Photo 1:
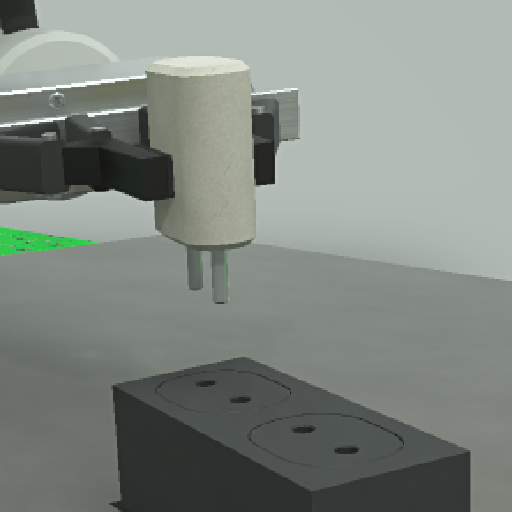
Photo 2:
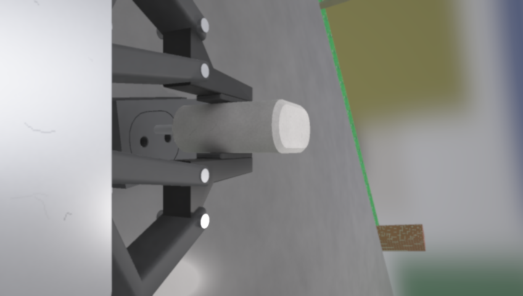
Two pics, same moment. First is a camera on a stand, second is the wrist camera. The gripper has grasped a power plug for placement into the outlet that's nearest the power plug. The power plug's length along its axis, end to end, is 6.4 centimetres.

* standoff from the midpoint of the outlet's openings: 23.1 mm
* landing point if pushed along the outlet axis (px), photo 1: [212, 373]
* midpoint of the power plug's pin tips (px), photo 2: [170, 130]
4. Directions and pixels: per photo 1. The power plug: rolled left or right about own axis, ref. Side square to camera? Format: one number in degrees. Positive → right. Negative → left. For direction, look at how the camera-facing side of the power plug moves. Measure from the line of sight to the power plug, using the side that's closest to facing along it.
21
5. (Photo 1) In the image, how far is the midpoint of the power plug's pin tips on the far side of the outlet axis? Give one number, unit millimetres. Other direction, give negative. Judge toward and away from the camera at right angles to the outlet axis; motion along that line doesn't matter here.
16.8
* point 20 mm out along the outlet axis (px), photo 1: [218, 320]
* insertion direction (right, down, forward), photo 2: [-0.91, 0.00, 0.42]
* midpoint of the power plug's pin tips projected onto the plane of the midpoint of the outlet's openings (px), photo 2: [134, 131]
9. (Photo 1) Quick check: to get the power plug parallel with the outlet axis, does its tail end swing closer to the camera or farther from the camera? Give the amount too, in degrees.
0°
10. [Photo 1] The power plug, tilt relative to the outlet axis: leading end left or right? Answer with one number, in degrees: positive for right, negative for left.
0
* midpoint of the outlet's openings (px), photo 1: [222, 390]
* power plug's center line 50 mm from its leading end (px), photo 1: [198, 114]
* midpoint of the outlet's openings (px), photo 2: [156, 139]
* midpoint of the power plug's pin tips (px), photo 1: [208, 295]
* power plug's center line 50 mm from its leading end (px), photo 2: [264, 128]
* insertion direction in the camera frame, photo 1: [0.09, 0.94, 0.32]
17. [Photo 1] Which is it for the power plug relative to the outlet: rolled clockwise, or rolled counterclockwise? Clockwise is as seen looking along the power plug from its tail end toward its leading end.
clockwise
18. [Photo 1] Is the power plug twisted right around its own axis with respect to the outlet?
no
